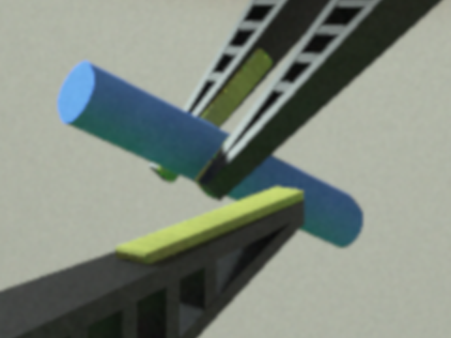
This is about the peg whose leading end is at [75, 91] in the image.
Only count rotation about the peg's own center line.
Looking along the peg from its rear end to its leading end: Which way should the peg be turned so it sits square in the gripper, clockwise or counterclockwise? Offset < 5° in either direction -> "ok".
Clockwise
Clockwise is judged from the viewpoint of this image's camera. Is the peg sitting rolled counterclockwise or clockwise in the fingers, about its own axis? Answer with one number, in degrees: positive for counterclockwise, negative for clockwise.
-26
